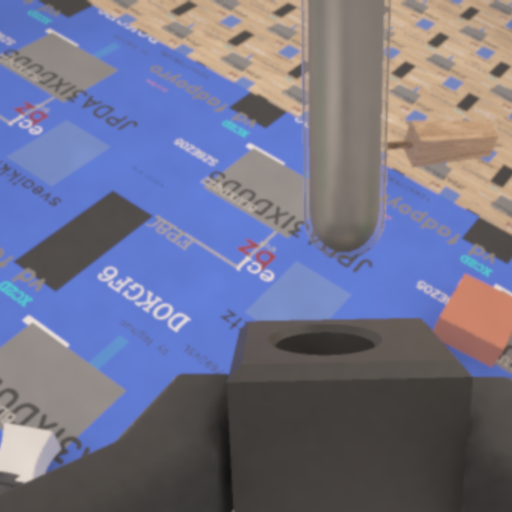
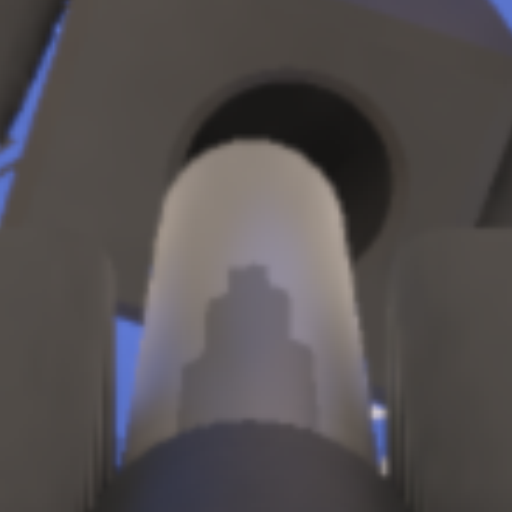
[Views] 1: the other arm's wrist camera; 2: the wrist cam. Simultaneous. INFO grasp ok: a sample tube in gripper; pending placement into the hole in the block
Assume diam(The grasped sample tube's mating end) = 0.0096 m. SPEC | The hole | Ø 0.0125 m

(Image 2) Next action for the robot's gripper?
Move the sample tube 0.21 cm to the right. Then slide it straight in.
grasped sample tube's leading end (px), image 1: [344, 258]
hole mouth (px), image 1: [325, 338]
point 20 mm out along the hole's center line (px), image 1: [324, 170]
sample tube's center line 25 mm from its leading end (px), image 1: [345, 24]
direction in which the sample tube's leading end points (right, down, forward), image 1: [0.01, 0.95, 0.31]
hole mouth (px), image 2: [286, 188]
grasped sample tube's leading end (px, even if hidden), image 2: [250, 211]
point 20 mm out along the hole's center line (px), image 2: [292, 275]
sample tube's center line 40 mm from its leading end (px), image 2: [250, 453]
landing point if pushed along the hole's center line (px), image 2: [251, 172]
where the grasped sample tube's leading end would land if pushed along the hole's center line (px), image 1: [343, 338]
